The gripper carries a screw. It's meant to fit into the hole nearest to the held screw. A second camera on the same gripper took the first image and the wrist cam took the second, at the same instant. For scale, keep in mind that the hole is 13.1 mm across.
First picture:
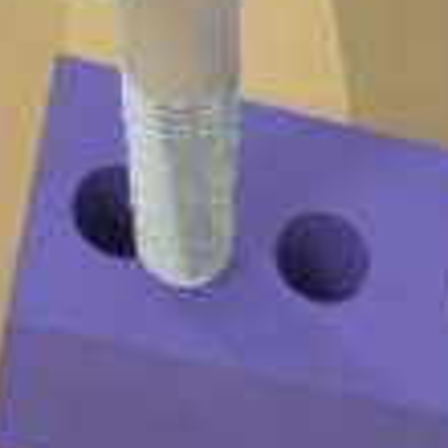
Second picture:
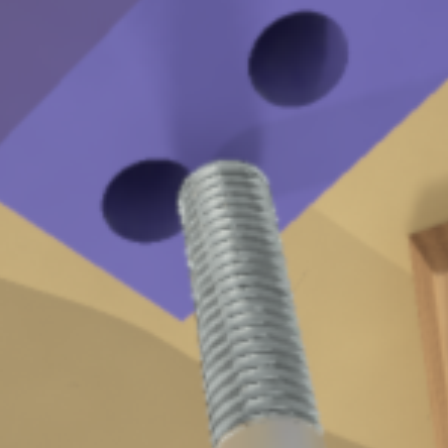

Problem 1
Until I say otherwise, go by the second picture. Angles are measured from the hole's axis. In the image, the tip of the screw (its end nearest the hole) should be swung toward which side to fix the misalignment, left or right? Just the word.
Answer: left
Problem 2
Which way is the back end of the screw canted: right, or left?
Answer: It's canted left.
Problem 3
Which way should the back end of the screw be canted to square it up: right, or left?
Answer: It should be canted right.
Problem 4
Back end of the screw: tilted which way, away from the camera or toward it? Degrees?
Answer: Away from the camera, 6°
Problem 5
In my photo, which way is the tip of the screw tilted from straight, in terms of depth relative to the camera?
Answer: Toward the camera
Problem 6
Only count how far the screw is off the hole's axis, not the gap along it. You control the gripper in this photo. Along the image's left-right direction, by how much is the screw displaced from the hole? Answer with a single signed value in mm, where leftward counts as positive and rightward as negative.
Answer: -9.2 mm
